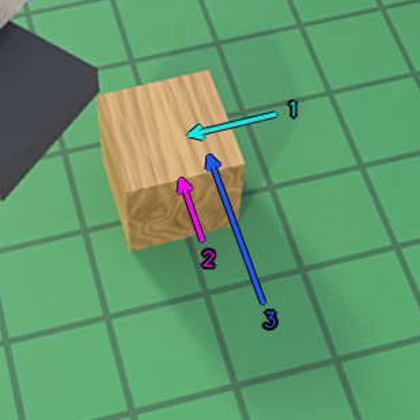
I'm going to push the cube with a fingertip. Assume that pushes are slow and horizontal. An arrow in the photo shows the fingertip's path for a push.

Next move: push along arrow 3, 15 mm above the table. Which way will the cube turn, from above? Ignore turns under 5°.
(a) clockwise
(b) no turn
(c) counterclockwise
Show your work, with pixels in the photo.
The push goes from (263, 302) to (209, 156).
In the photo, it goes mostly up.
The center of mass is at (168, 162). Projected to the push's height, it's at (168, 168).
The push's line passes right of the center of mass.
Pushing up, right of the center of mass, turns it counterclockwise.
Answer: c
